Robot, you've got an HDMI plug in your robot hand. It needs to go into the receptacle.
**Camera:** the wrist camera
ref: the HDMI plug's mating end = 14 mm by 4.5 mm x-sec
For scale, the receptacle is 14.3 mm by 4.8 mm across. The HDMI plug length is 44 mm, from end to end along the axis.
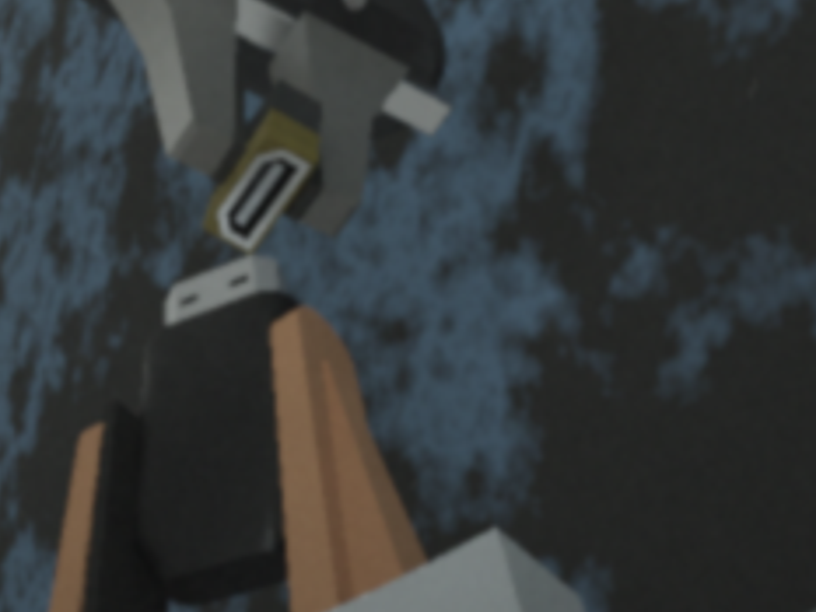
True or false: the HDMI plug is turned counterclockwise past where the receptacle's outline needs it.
False
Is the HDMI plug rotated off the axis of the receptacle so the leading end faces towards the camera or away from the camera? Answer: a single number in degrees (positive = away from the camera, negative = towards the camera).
-4
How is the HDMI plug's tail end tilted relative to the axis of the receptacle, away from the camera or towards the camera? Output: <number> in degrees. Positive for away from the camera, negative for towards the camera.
4
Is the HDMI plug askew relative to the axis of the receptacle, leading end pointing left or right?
left
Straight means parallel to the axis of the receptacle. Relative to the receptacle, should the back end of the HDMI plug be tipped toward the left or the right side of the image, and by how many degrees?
Toward the left side, 9 degrees
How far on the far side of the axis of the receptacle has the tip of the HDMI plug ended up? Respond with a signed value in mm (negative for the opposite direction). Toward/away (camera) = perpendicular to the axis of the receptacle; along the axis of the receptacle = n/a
-2
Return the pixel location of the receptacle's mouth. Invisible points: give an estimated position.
[258, 196]
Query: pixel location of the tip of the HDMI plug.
[222, 282]
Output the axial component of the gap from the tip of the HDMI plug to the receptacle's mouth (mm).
29 mm
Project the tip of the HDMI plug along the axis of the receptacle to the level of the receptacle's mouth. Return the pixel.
[247, 179]
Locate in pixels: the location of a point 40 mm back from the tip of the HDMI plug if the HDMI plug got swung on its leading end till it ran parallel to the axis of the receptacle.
[161, 515]
